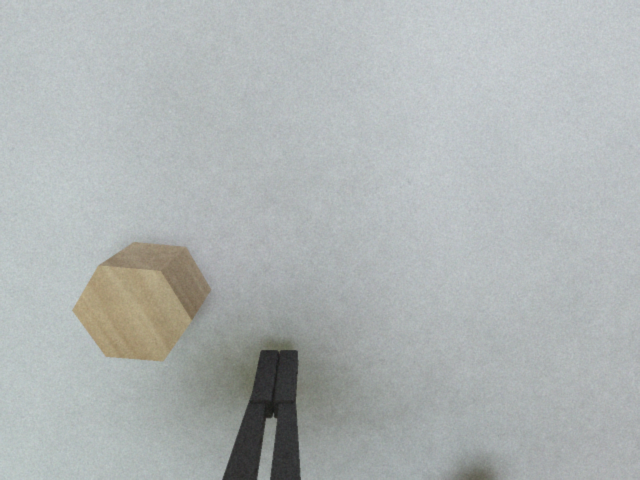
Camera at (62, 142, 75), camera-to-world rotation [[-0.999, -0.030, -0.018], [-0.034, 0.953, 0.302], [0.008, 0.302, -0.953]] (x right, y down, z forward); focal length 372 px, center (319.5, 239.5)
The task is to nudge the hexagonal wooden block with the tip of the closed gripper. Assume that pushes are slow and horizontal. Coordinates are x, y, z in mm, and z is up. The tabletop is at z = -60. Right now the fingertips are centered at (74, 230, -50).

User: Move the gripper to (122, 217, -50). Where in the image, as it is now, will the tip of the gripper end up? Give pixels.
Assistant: (151, 324)

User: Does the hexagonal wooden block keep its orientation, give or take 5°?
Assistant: No
